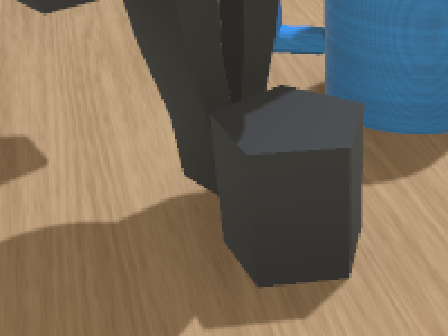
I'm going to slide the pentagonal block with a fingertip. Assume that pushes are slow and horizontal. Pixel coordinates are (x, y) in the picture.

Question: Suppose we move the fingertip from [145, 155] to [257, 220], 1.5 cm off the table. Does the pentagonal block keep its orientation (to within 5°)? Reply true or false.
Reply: false
